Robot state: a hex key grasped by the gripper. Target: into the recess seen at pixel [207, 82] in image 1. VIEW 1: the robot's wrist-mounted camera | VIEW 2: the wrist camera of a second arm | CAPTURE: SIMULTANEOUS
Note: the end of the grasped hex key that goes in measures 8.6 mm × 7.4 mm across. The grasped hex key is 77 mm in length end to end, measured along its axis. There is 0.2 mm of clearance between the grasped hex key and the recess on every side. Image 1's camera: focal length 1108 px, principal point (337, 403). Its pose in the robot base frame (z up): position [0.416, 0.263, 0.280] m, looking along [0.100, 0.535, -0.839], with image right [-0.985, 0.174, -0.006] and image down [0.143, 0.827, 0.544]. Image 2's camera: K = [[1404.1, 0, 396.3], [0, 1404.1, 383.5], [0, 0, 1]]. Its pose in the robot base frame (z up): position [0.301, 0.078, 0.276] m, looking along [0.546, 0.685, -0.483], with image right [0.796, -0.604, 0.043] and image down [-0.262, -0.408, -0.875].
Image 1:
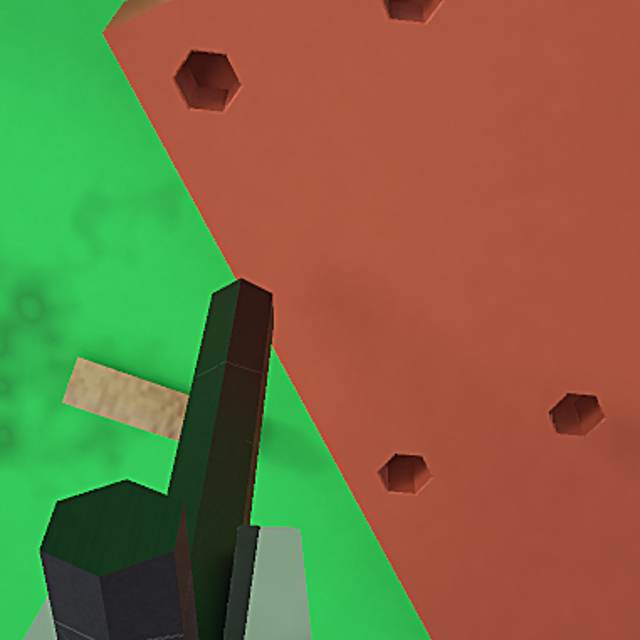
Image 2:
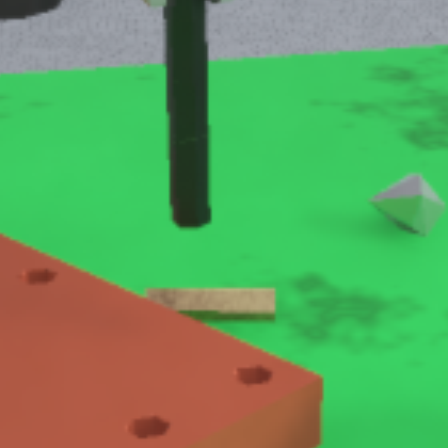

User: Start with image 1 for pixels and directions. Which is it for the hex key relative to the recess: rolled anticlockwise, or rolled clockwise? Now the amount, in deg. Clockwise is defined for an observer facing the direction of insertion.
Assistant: clockwise, 23°

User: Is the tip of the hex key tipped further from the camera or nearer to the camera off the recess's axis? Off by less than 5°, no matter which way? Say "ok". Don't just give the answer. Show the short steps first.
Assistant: Tip at (243, 306)
50 mm back along its center line: (196, 584)
If it were straight, that would be at (198, 580)
The difference has a component of 4.0 px further from the camera
At about 8.71 px/mm, that's 4.0 / 8.71 = 0.5 mm
Its rear end leans asin(0.5 / 50) = 1° that way, so its tip points nearer to the camera
Answer: ok

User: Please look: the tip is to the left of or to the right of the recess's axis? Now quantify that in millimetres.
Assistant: right, 11.2 mm

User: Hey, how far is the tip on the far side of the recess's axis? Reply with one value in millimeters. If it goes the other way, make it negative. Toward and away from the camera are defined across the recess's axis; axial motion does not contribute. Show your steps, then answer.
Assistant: Image 1: tip at (243, 306), recess at (207, 82)
Image 2: tip at (190, 223), recess at (252, 374)
Let g be the gap along the axis, d the offset away from image 1's camera, and s the offset to the right in image 1
s ≈ 11.2 mm
In image 1 it looks 23.6 mm out along the axis: 0.31 g + 0.94 d - 0.11 s = 23.6
In image 2 it looks 32.5 mm out along the axis: 0.88 g + 0.48 d - 0.05 s = 32.5
Solving: g = 28.2 mm, d = 17.1 mm
Answer: +17.1
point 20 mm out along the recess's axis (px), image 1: (190, 132)
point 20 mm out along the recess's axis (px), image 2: (252, 290)
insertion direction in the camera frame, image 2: [-0.04, 0.87, 0.48]
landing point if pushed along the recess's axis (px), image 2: (194, 341)
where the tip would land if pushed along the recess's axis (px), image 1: (258, 214)
